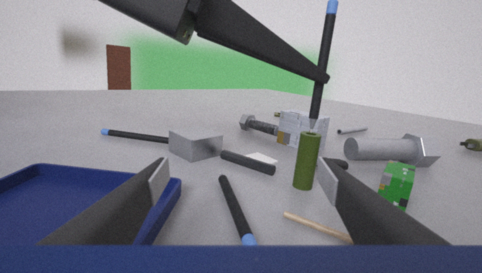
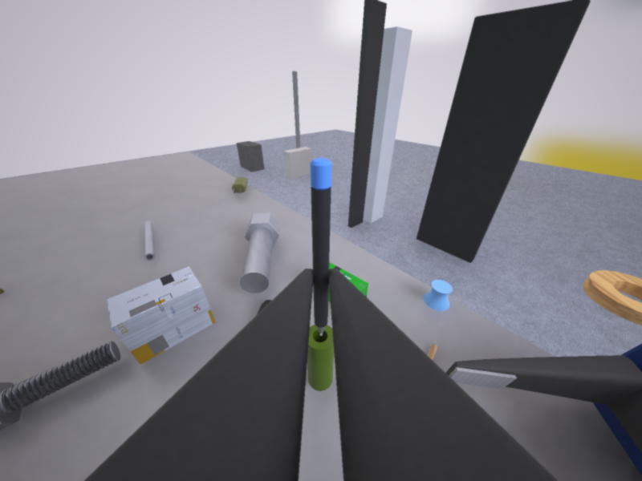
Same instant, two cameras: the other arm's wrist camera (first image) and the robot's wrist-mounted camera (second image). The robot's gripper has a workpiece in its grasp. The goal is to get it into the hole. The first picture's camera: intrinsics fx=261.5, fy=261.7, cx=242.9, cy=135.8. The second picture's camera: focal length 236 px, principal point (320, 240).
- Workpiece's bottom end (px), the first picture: (310, 132)
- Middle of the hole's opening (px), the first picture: (311, 133)
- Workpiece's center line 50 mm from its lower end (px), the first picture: (321, 73)
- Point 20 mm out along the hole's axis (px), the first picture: (314, 111)
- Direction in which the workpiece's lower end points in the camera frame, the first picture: [-0.10, 0.96, 0.26]
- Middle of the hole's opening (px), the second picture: (320, 335)
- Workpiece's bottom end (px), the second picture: (321, 335)
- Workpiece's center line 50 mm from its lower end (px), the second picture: (321, 272)
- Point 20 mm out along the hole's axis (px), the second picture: (320, 314)
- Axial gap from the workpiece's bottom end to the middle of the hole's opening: 0.12 cm
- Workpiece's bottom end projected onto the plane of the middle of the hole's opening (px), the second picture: (321, 336)
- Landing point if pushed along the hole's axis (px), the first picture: (310, 133)

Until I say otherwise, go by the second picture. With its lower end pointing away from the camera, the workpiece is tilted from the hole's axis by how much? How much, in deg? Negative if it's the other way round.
0
